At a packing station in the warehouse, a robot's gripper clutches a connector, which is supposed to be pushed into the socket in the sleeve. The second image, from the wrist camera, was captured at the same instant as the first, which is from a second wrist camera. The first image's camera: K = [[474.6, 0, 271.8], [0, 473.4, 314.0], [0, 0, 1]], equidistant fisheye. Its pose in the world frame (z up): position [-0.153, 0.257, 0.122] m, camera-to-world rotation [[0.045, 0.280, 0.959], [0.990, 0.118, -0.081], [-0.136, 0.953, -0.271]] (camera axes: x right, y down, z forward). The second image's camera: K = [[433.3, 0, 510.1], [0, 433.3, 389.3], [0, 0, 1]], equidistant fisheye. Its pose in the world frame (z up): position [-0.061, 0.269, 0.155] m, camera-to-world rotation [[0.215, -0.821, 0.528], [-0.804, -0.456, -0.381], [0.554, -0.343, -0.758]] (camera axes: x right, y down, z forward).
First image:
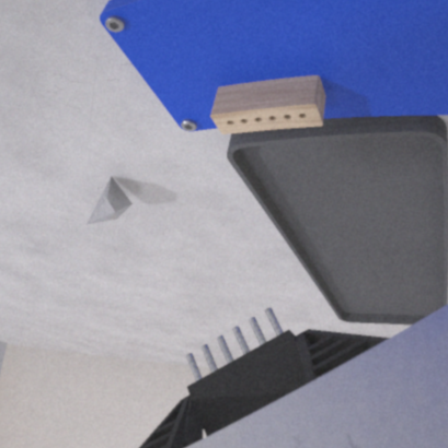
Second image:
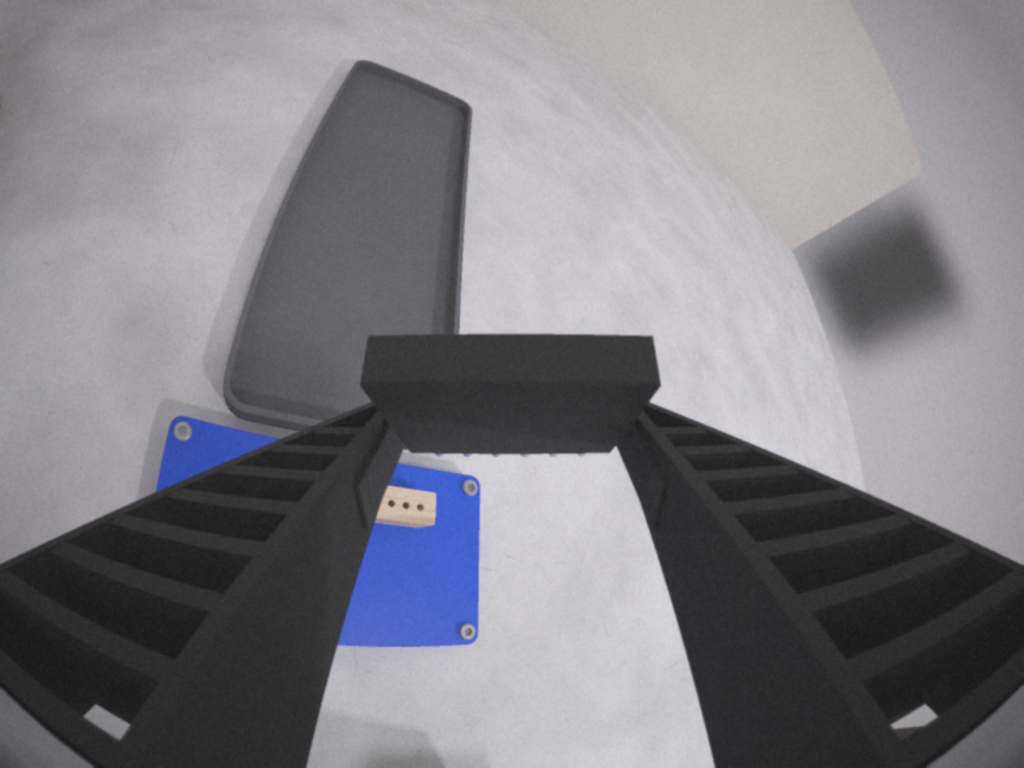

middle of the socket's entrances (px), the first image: (265,119)
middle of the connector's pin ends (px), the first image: (227,332)
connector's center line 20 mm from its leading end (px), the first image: (257,397)
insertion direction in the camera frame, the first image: [0.14, -0.95, 0.27]
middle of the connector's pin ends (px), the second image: (510,451)
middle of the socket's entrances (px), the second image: (384,502)
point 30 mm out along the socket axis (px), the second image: (418,488)
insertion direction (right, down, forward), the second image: [-0.55, 0.34, 0.76]
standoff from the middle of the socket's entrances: 73.2 mm
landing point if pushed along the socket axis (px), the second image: (384,502)
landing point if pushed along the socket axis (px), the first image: (265,119)
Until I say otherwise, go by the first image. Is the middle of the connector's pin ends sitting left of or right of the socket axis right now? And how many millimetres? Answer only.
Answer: 0.0 mm
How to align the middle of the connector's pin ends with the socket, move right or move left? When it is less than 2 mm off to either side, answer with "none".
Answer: none
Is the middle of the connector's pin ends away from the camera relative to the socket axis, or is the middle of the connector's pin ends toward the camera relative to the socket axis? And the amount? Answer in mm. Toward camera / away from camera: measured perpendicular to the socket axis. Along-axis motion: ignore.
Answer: toward, 0.1 mm
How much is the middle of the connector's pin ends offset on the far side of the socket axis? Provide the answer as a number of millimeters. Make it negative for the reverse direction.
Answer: -0.1
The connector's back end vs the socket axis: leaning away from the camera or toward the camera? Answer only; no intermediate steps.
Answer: toward
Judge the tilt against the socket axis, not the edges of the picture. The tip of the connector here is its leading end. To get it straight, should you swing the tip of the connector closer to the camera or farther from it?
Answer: closer
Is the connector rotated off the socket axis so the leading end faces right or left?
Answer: left
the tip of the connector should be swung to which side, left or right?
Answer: right
